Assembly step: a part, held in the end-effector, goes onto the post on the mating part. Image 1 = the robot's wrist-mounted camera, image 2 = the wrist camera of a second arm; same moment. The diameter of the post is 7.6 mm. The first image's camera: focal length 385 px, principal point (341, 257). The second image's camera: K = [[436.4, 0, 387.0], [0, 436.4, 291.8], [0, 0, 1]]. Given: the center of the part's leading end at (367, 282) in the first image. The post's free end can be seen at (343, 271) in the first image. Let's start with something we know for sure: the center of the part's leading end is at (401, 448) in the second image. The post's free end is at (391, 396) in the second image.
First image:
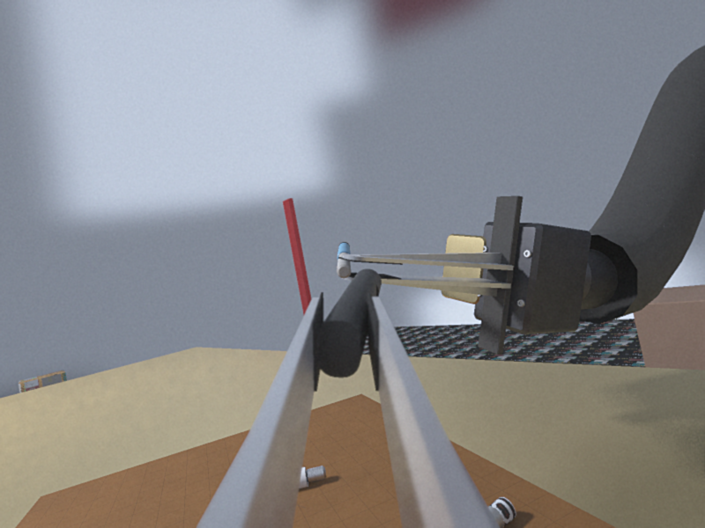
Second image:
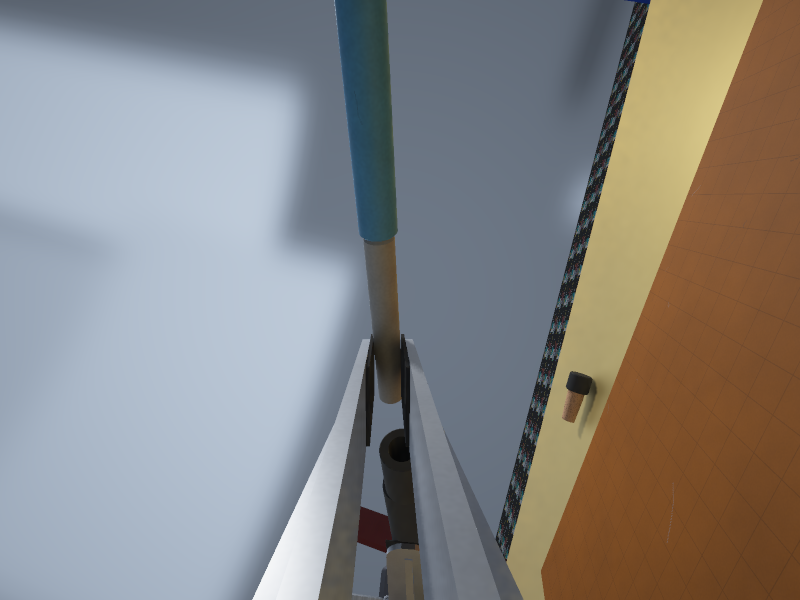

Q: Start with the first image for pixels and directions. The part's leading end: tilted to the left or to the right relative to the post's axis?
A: right
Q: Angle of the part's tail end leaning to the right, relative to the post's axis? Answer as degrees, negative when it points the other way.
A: -8
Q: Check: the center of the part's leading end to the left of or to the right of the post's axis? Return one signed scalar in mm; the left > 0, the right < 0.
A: -11.9
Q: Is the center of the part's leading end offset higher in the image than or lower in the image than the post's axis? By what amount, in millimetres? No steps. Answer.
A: 3.8 mm lower
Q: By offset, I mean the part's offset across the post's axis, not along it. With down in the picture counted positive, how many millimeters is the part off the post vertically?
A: 3.8 mm
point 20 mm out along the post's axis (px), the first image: (343, 278)
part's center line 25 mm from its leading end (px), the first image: (363, 292)
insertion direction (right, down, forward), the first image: [0.01, -0.12, 0.99]
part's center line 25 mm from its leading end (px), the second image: (405, 484)
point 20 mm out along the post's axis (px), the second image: (394, 436)
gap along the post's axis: 9.2 mm
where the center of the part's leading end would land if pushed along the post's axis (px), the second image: (400, 429)
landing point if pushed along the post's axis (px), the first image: (366, 278)
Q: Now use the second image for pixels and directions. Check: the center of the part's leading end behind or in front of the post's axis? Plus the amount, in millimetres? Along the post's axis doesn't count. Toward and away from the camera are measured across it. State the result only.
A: 12.4 mm in front
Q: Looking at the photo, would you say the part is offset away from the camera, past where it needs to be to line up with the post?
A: No
